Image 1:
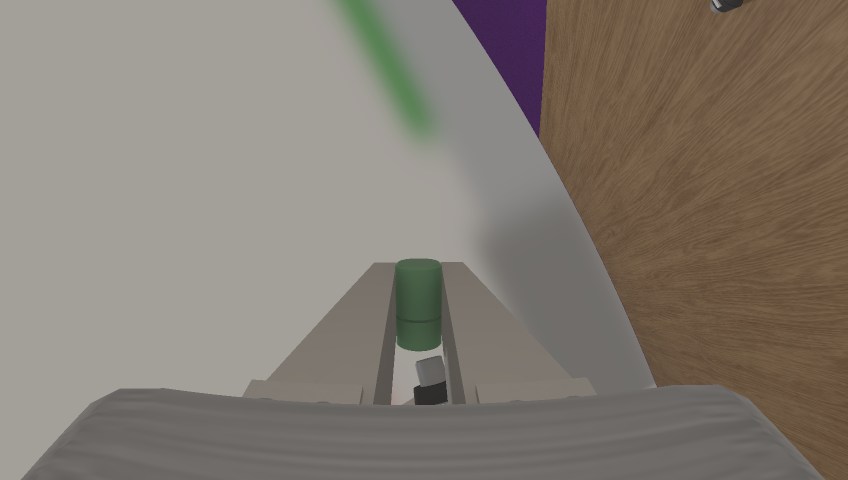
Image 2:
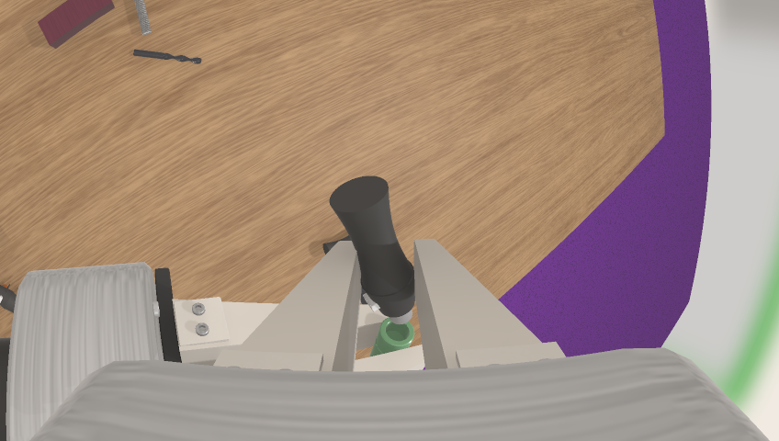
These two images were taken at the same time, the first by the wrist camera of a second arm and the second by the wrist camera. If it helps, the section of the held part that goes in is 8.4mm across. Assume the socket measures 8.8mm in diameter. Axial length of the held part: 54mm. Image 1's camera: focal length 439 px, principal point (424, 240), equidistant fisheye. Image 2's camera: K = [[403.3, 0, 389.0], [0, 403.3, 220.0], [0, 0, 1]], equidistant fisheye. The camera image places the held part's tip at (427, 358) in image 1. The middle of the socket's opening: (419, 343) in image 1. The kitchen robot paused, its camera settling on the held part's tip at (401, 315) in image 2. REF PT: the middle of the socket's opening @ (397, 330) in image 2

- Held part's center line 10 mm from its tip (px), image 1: (436, 390)
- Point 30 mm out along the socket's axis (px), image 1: (419, 429)
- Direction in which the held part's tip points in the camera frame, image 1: [-0.26, -0.94, 0.20]
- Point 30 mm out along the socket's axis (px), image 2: (418, 280)
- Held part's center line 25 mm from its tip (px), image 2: (384, 267)
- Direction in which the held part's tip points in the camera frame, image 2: [0.23, 0.77, 0.60]
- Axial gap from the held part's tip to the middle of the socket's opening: 5.7 mm
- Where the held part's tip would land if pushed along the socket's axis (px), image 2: (397, 323)
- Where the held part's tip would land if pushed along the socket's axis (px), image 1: (427, 341)
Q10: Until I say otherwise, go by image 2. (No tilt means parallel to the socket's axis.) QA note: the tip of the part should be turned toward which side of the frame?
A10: Left
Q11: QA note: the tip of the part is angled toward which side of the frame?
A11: Right
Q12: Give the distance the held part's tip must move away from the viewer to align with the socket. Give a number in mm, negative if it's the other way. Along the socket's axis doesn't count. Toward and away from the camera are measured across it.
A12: -2.8
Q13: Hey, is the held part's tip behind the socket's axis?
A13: Yes
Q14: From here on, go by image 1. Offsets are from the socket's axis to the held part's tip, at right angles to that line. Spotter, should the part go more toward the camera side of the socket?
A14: Yes
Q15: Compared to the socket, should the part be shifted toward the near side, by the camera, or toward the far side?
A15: Toward the near side, 1.4 mm.
